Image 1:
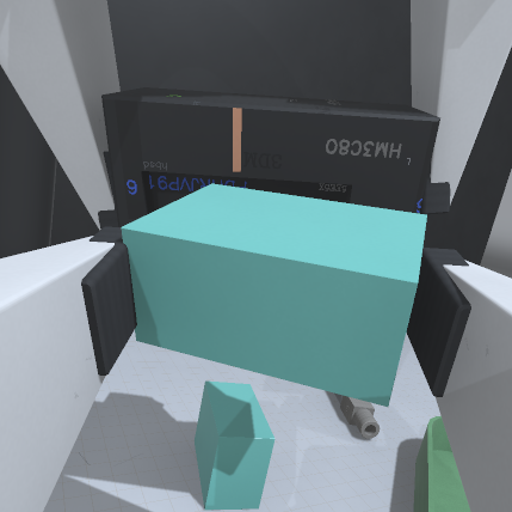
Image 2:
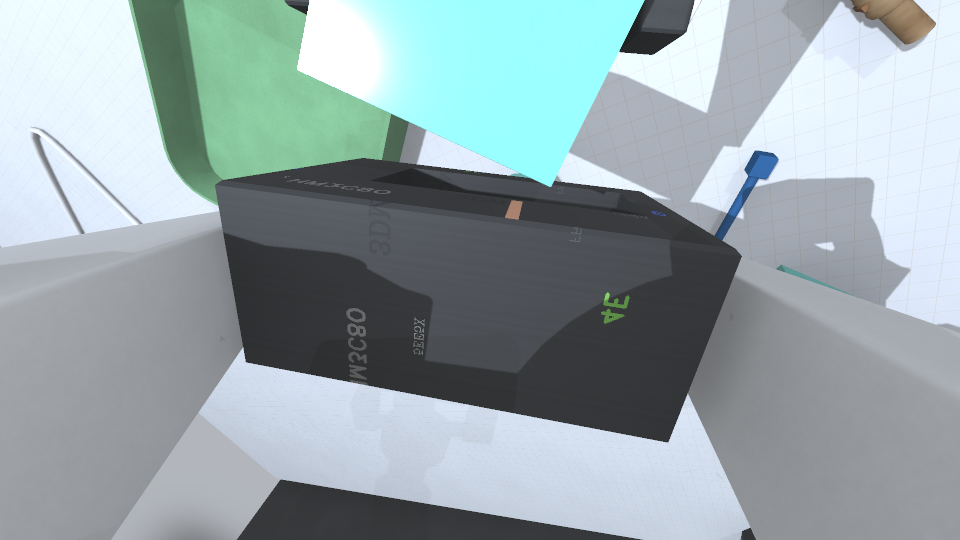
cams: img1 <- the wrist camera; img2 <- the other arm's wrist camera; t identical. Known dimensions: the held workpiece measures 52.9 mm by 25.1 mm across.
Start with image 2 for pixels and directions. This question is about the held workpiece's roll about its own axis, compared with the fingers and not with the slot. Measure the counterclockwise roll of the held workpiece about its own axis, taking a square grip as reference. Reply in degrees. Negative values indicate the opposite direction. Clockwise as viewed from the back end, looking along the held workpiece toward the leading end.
0

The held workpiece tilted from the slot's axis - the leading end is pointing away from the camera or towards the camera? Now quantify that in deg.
Away, 3°

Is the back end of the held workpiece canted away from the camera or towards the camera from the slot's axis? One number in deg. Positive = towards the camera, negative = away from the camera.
3

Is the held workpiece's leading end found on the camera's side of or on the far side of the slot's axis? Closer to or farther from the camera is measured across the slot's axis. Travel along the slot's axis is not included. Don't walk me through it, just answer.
Far side

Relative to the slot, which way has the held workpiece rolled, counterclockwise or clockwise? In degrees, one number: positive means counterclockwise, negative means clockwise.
0

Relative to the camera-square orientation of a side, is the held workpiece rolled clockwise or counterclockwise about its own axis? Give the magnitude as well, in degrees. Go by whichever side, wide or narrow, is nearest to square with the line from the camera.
Clockwise, 13°

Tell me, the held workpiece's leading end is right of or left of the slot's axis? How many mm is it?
Left, 17 mm

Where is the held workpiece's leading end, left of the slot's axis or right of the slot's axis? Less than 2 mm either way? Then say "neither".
Left

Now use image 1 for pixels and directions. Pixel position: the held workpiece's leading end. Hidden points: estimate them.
[307, 247]

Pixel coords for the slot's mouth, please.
[245, 227]

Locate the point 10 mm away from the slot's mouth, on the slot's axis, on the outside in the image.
[242, 240]

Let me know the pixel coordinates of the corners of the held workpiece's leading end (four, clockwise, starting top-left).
[212, 183], [427, 214], [404, 312], [214, 273]

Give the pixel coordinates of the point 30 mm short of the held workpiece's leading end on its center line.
[266, 299]

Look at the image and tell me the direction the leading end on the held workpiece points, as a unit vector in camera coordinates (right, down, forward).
[0.33, -0.46, 0.83]

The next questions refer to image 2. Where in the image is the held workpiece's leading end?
[440, 129]

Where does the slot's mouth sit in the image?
[509, 187]

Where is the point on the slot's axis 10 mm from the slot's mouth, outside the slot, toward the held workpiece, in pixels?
[515, 141]

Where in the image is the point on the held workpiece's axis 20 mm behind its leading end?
[475, 31]

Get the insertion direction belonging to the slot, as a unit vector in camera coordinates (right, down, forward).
[-0.10, 0.92, 0.37]

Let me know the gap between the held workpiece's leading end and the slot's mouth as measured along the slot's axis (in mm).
11 mm

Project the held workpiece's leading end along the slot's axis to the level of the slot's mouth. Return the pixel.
[438, 178]

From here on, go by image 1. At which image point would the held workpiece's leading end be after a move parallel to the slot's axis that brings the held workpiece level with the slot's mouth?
[306, 232]

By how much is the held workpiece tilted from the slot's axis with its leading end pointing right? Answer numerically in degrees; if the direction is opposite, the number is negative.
17
